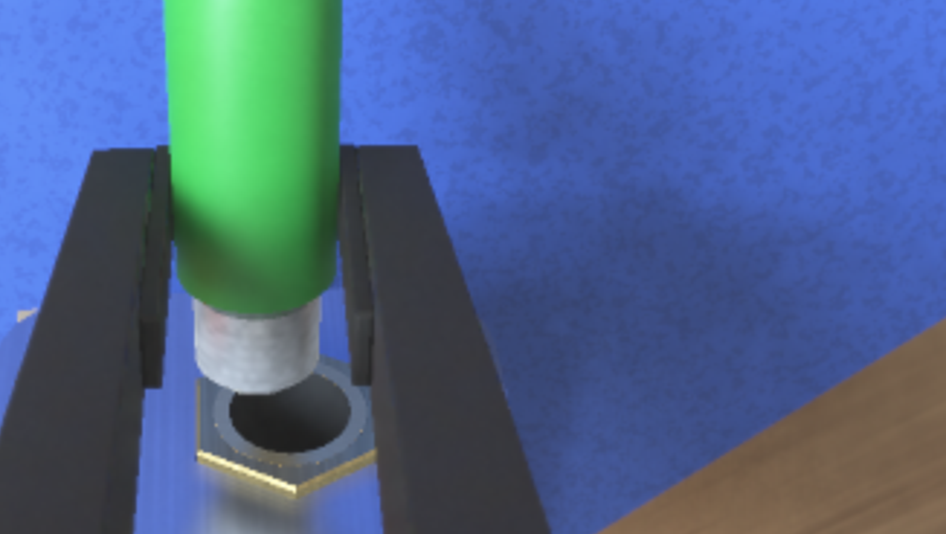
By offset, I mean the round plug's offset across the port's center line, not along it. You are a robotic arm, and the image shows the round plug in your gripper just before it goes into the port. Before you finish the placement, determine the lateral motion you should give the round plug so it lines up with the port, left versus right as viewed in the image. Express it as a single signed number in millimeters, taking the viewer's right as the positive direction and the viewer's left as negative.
+3.7 mm
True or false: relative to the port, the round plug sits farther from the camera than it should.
False
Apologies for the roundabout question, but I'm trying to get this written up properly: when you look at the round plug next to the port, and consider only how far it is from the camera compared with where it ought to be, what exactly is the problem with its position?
It's too close to the camera
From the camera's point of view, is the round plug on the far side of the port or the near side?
The near side
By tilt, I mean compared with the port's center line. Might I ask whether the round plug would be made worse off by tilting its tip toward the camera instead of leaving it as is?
Yes
